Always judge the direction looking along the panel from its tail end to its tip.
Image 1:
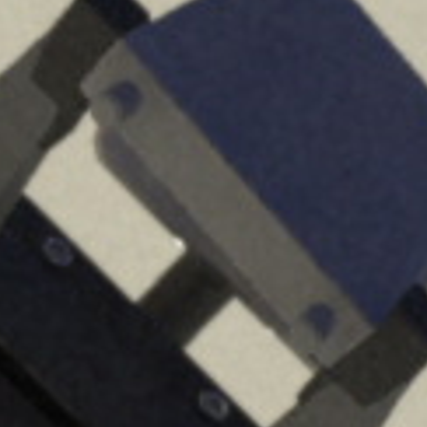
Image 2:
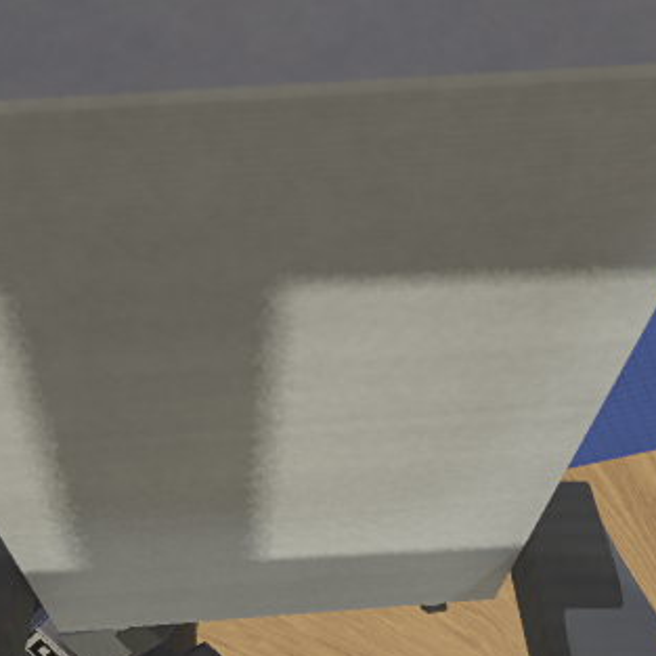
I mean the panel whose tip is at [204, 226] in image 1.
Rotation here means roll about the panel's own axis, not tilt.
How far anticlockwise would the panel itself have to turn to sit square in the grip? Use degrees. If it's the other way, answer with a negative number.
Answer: -4
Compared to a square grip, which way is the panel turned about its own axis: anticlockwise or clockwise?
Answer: anticlockwise
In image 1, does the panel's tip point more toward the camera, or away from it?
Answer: toward
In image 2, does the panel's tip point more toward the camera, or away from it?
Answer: away
